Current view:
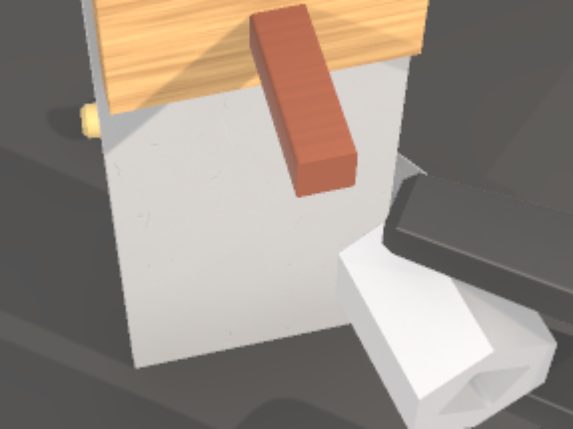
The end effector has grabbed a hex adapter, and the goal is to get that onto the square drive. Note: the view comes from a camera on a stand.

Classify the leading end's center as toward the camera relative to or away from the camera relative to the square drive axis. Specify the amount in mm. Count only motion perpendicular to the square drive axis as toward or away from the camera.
Toward, 12.6 mm
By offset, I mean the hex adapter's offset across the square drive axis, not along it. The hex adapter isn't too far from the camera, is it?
No, it isn't.
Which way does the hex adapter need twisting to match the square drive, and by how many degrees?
Counterclockwise, 29.7°
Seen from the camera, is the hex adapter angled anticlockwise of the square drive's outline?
No
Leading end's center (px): [400, 247]
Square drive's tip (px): [326, 175]
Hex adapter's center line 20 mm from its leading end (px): [472, 370]
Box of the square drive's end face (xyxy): [295, 152, 358, 198]
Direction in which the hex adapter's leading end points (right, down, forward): [-0.36, -0.72, 0.60]
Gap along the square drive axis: 22.0 mm
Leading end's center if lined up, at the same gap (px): [367, 300]
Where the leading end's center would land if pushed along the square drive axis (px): [354, 119]
